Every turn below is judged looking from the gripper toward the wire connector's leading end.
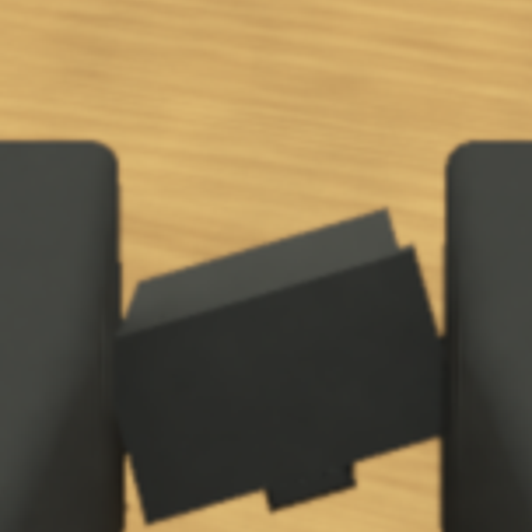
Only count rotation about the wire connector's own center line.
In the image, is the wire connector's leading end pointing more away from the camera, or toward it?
away

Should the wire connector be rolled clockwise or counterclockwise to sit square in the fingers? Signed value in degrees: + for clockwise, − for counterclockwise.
+16
